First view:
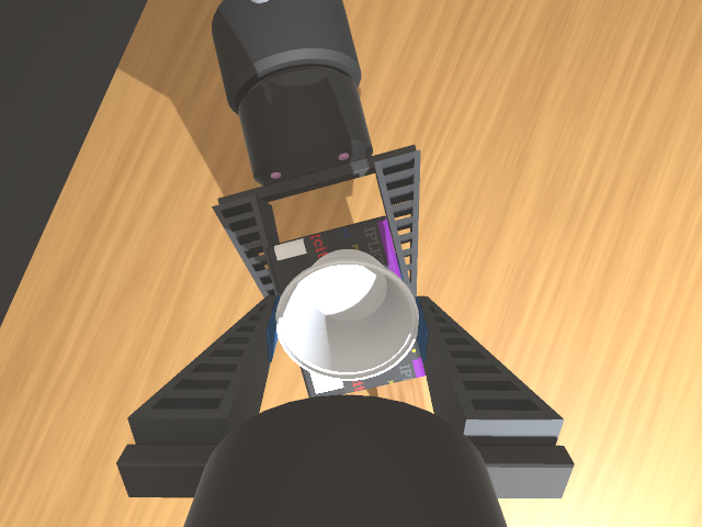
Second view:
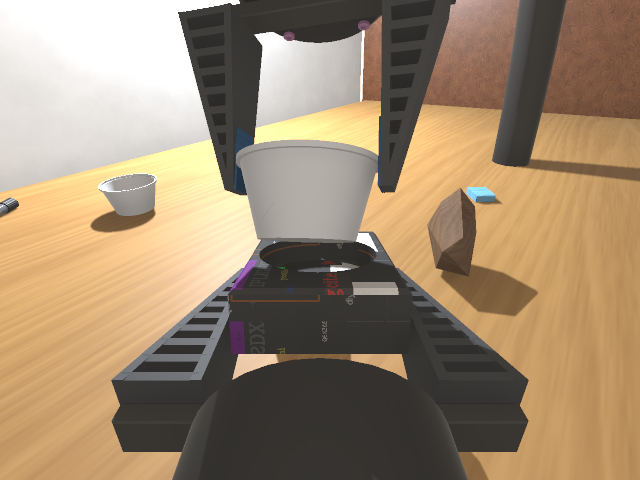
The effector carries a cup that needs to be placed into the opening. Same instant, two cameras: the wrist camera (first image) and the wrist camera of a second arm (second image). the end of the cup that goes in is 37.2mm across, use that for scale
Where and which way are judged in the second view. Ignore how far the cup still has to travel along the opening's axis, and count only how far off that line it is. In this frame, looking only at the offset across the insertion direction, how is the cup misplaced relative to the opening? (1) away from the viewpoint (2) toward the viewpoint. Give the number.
2
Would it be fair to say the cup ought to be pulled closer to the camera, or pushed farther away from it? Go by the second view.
pushed
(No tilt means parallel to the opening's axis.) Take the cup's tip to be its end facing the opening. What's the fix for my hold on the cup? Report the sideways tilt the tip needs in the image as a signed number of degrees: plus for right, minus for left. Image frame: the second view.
2°
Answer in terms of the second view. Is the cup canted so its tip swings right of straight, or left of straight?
Left
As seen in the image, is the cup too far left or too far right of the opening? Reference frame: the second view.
Too far left
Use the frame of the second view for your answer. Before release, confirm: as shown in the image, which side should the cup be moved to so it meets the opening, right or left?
Right
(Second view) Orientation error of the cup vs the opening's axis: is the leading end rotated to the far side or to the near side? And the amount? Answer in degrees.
18 degrees to the near side
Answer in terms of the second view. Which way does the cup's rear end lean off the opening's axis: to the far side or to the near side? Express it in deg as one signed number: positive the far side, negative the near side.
+18
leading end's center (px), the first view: [347, 286]
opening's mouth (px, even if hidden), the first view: [348, 316]
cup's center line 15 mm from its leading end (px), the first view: [347, 304]
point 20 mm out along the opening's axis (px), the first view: [346, 329]
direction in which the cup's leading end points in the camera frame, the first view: [0.00, -0.44, 0.90]
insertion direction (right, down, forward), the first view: [0.05, -0.15, 0.99]
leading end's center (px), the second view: [307, 240]
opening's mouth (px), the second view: [318, 252]
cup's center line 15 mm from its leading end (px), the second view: [308, 201]
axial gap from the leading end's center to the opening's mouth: 9.4 mm
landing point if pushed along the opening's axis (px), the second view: [307, 263]
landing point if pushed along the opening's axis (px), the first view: [348, 282]
